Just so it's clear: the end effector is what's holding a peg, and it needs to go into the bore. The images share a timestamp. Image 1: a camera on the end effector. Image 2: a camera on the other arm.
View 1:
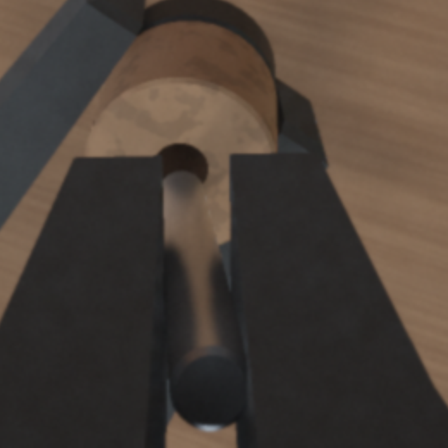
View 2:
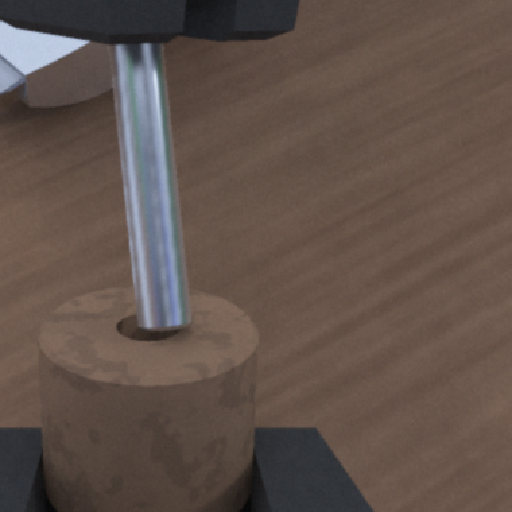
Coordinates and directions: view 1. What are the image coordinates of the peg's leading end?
(181, 193)

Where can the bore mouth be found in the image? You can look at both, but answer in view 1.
(180, 168)

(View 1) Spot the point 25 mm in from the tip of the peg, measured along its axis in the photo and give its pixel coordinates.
(191, 262)

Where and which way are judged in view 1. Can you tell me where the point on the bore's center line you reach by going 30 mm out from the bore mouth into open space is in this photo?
(150, 380)

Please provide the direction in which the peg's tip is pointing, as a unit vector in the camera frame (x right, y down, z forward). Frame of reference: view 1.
[-0.05, 0.02, 1.00]

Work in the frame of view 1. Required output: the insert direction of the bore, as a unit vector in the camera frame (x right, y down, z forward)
[0.05, -0.29, 0.95]

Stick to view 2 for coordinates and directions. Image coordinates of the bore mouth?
(148, 326)

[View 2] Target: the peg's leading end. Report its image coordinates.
(165, 327)

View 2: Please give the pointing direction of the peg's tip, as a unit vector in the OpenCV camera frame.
[0.10, 0.99, 0.04]

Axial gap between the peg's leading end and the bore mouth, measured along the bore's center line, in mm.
0.7 mm

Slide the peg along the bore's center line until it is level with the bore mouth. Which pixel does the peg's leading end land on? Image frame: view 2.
(165, 336)

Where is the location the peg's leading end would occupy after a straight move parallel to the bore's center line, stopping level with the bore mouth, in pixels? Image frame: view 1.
(181, 189)

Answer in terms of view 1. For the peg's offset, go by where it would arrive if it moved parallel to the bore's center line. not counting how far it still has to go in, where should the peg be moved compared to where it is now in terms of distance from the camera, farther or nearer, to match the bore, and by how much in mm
nearer, 2.2 mm

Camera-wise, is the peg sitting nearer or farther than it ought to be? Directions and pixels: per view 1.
farther

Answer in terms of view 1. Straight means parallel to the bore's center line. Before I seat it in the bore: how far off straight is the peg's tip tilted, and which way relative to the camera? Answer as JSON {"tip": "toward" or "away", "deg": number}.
{"tip": "away", "deg": 19}

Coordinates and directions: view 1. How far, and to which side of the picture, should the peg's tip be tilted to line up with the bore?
3° to the right

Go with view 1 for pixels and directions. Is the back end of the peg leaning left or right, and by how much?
Right, 3°

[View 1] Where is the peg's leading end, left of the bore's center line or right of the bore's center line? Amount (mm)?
0.4 mm right
